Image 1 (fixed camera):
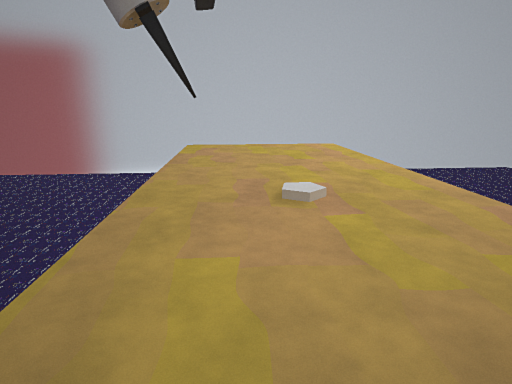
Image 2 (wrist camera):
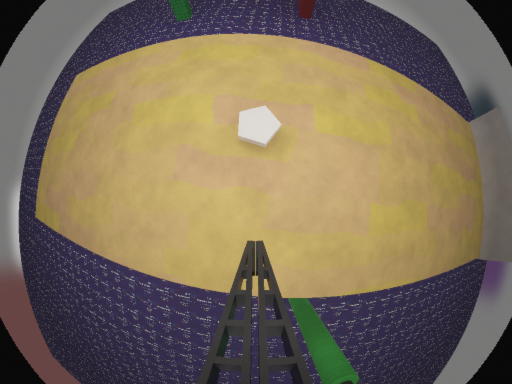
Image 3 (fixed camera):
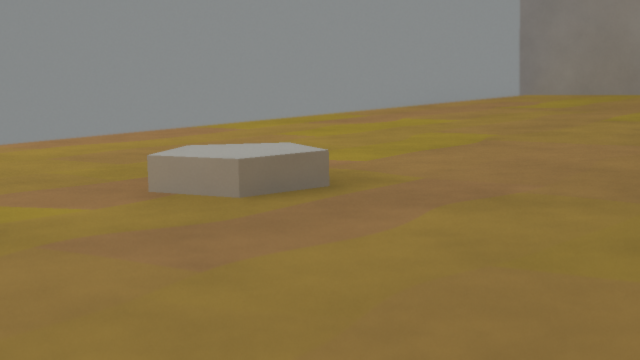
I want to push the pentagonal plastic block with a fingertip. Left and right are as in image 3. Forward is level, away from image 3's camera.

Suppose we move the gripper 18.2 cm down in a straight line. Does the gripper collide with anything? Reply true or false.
true
